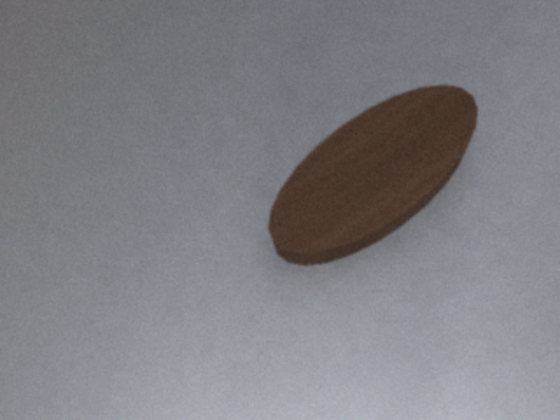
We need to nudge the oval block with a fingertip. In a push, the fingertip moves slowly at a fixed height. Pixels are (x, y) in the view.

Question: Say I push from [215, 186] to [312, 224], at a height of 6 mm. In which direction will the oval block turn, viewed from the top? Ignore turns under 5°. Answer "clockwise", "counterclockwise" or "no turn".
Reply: counterclockwise
